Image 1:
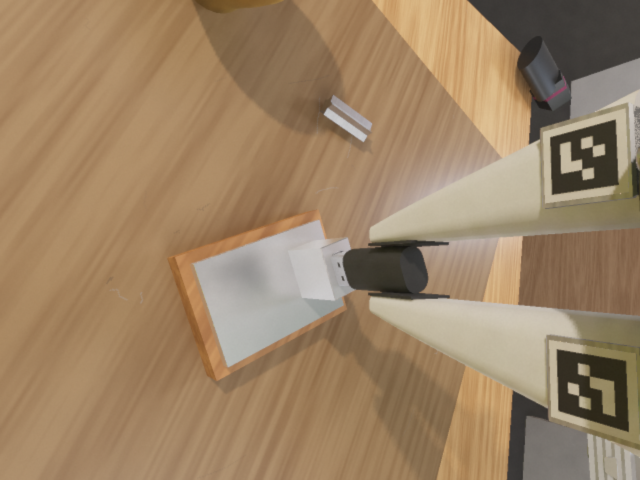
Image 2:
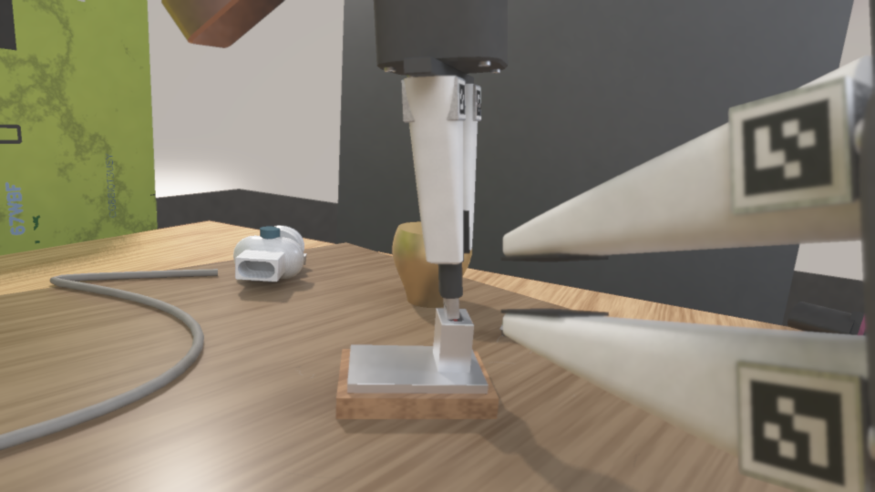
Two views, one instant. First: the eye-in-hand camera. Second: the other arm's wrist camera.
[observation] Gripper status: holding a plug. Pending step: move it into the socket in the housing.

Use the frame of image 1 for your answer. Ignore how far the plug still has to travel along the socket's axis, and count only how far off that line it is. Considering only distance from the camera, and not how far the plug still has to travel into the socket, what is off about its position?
It is too close to the camera
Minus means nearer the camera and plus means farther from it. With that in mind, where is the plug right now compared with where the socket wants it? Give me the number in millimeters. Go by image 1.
-1.5 mm
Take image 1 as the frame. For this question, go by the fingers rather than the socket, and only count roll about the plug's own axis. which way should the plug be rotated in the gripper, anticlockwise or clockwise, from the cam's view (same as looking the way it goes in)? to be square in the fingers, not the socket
clockwise
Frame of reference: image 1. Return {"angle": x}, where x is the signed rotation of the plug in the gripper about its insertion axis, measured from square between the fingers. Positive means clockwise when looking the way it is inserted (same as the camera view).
{"angle": -20}
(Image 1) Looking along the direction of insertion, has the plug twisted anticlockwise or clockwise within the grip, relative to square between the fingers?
anticlockwise
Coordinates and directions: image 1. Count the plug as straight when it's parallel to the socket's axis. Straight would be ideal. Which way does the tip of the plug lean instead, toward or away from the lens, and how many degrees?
Away from the lens, 6°
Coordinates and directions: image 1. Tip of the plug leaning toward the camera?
No
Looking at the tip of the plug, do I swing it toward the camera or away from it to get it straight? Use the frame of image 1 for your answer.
Toward
